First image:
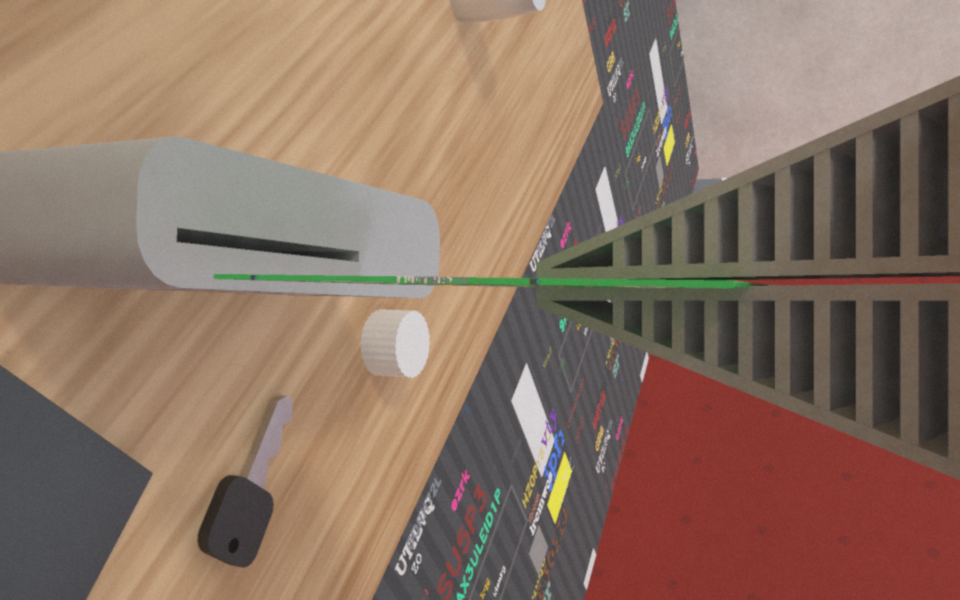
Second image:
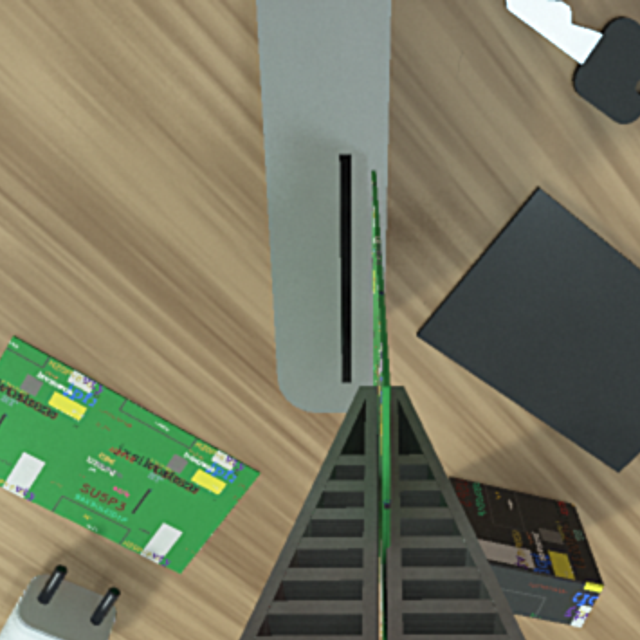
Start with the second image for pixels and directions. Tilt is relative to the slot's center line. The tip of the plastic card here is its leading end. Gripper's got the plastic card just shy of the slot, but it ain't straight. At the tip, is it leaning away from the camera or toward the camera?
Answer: Toward
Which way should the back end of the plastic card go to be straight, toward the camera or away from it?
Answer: Toward the camera, by 2°.
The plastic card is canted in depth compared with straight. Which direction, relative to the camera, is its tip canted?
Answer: Toward the camera
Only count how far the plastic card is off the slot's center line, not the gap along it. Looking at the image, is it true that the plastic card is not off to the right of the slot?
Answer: No
